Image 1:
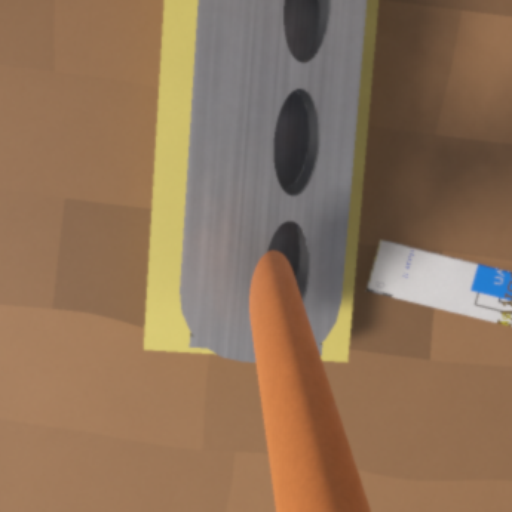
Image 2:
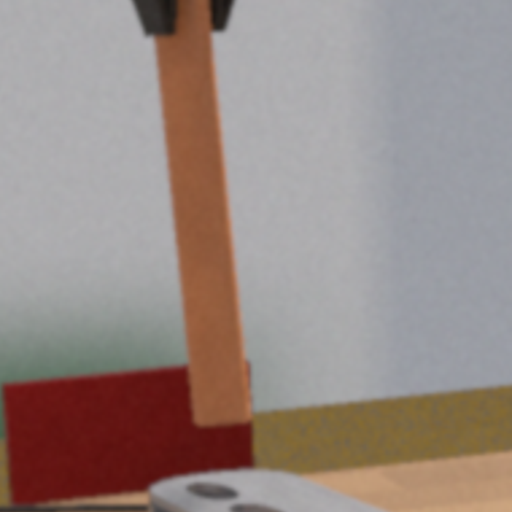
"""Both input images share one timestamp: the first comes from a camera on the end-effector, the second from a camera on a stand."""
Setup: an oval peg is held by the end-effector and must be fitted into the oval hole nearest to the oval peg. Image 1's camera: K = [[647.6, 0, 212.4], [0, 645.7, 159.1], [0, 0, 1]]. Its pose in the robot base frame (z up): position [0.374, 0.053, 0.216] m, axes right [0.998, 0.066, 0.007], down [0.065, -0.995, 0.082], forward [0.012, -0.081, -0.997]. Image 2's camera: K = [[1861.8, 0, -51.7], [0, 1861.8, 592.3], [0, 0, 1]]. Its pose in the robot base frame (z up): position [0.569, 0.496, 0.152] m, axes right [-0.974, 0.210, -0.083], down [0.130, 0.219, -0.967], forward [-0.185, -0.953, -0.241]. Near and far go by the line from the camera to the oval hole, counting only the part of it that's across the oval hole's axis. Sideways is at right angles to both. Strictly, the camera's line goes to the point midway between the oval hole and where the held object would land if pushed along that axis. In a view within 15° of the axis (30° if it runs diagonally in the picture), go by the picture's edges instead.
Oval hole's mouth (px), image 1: (286, 273)
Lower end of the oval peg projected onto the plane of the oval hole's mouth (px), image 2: (226, 487)

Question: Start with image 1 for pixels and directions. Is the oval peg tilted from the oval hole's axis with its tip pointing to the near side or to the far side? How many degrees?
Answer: Near side, 7.5 degrees

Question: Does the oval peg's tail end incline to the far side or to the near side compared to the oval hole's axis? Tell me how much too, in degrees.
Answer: Far side, 7.5 degrees

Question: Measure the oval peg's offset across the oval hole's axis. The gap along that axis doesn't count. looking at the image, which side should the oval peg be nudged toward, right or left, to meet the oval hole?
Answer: right

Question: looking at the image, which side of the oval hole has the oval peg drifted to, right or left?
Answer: left
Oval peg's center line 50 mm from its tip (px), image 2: (204, 242)
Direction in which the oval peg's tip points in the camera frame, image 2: [0.12, 0.99, 0.11]

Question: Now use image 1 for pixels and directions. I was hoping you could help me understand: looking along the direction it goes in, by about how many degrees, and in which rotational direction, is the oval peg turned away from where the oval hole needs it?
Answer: 5.6° counterclockwise

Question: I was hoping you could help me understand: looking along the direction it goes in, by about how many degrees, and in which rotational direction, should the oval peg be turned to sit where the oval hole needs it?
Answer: 5.6° clockwise
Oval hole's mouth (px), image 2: (212, 490)
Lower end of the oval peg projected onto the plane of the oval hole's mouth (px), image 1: (266, 282)
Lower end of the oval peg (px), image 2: (222, 423)
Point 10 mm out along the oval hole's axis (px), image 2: (210, 455)
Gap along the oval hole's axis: 18.0 mm
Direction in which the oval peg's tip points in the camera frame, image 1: [-0.01, -0.22, 0.98]
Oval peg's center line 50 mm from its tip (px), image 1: (303, 439)
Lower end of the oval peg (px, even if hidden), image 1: (273, 303)

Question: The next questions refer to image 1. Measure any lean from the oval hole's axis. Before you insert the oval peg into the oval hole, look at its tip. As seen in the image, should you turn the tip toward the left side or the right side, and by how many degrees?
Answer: The left side, 3.0 degrees

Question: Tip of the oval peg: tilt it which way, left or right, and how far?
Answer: 3.0° to the left

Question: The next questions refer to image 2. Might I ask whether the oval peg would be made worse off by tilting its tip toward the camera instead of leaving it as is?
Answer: Yes

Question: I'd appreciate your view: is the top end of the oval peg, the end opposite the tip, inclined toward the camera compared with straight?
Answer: No

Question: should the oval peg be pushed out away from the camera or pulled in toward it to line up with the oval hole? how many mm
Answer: pulled in toward the camera, 4.5 mm
